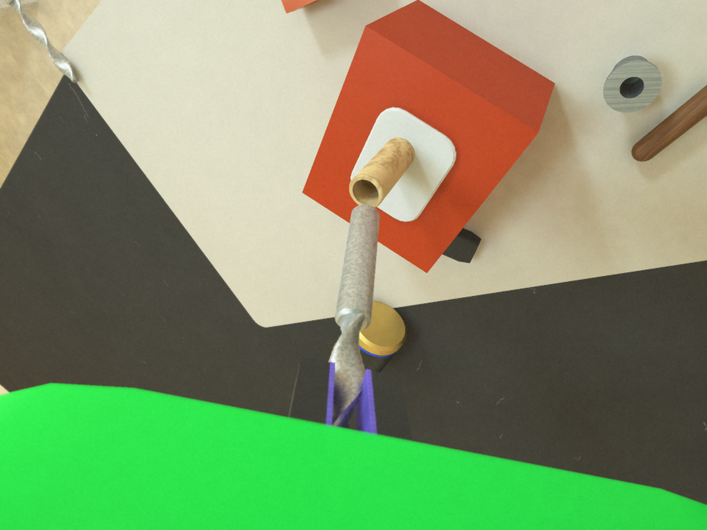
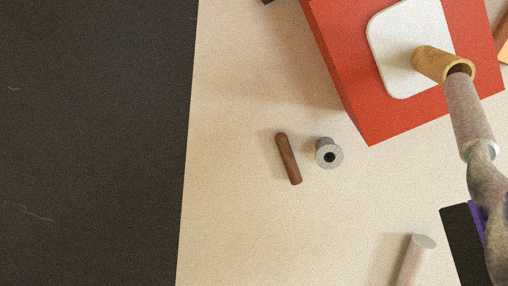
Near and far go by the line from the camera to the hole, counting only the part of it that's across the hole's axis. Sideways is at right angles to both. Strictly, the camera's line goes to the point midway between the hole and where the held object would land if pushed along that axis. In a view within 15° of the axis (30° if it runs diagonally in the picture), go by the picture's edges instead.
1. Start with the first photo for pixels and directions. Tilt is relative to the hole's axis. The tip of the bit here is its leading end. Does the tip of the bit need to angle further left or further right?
Further right

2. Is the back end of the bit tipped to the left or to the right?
right

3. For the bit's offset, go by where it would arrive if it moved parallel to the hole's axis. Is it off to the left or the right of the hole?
right

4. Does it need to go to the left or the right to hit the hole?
left
